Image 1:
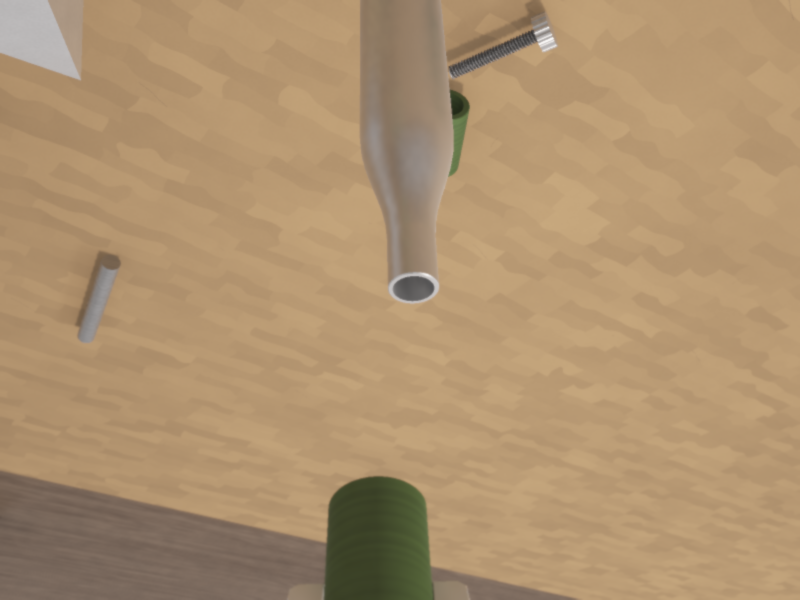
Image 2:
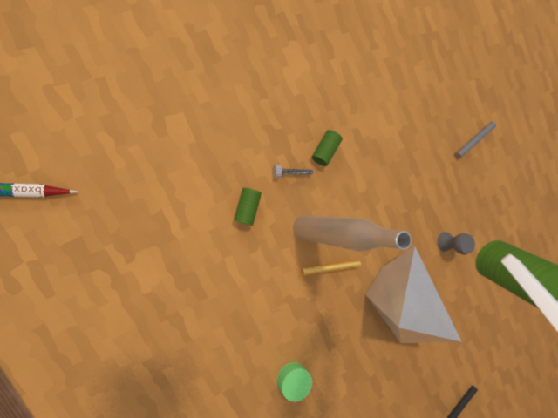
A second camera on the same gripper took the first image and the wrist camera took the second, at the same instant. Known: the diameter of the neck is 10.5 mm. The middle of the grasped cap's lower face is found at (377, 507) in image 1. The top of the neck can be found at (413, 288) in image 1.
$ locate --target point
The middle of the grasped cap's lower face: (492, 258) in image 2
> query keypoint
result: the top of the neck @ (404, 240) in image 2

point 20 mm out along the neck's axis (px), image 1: (417, 373)
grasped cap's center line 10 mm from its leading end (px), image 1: (378, 558)
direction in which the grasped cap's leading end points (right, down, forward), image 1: [-0.03, -0.60, 0.80]
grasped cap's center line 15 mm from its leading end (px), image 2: (523, 274)
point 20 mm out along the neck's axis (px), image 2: (431, 244)
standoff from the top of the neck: 46.5 mm
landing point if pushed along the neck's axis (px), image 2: (414, 246)
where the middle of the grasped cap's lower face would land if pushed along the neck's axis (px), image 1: (375, 289)
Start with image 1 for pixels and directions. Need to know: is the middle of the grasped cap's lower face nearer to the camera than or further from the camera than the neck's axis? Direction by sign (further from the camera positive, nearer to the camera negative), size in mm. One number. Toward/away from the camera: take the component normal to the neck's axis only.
-0.3
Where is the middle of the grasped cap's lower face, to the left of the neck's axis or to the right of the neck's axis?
left
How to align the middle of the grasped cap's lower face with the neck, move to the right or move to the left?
right
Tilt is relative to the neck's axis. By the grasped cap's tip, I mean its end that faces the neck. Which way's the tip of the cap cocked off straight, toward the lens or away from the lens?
Away
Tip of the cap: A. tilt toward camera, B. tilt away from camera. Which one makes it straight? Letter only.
A
